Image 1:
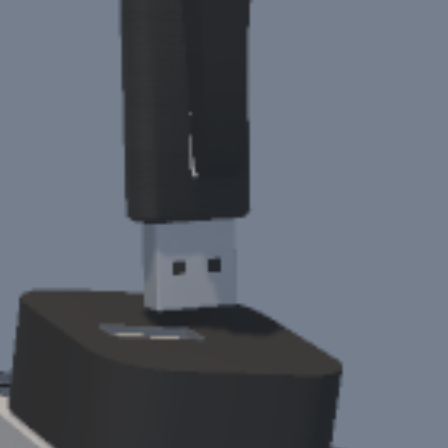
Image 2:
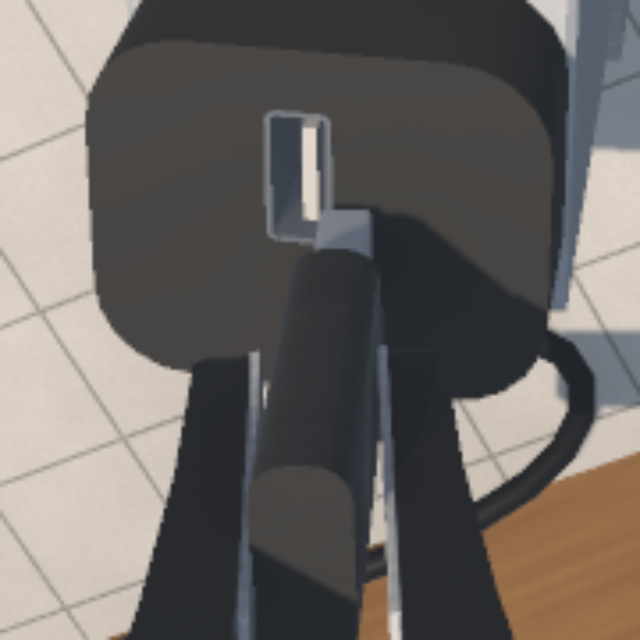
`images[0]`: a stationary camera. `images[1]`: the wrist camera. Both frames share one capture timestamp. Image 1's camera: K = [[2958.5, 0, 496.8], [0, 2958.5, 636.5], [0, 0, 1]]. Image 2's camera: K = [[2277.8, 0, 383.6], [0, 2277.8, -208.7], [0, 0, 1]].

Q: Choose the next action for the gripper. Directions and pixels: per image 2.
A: Swing the held USB plug's back end 4° to the left and 8° further from the camera, pivoting on its tip. Roll it 2° clockwise, as seen from its back end. Move the held USB plug 6.9 mm to the left and 5.7 mm nearer to the camera. Then guide it straight in.
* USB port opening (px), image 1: (151, 332)
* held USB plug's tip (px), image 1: (190, 306)
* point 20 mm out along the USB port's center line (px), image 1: (170, 184)
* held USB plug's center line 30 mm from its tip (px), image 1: (185, 82)
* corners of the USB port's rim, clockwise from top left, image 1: (101, 325), (187, 329), (202, 339), (115, 335)
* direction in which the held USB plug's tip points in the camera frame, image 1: [0.00, 0.96, 0.27]
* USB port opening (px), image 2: (298, 178)
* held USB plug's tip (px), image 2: (347, 270)
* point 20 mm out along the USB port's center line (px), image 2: (249, 307)
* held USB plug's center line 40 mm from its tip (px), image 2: (309, 529)
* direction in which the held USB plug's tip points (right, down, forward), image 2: [0.06, -0.27, 0.96]
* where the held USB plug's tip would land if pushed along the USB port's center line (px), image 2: (353, 253)
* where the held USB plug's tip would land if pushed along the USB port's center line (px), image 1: (188, 325)

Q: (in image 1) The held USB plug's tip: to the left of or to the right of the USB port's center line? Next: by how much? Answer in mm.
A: right, 4.7 mm
